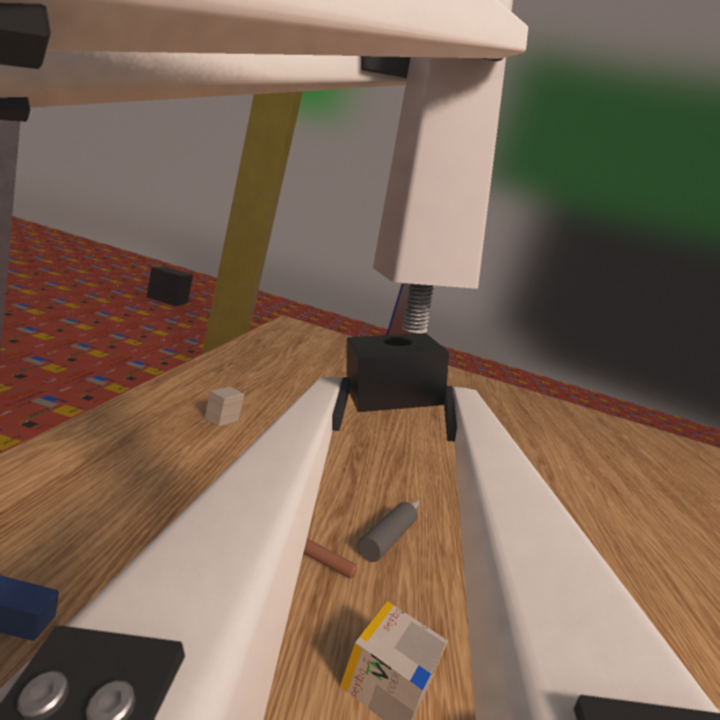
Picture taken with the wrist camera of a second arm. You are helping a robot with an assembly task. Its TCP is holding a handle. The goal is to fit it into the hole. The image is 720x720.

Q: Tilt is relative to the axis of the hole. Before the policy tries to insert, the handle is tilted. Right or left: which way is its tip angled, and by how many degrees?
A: Left, 6 degrees
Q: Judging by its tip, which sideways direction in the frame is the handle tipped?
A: Left
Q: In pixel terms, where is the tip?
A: [414, 330]
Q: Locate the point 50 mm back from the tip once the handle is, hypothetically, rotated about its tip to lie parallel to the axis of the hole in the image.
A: [421, 154]
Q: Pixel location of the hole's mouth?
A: [397, 341]
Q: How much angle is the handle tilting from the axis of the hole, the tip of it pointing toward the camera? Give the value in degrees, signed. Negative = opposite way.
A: 1
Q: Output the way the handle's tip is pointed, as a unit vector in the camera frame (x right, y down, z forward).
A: [-0.11, 0.94, 0.32]
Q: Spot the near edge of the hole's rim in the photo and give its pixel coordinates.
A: [397, 345]
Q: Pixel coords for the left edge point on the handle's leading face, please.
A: [402, 328]
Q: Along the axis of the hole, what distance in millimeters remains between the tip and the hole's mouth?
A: 4.3 mm
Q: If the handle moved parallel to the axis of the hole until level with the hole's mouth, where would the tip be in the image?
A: [413, 343]
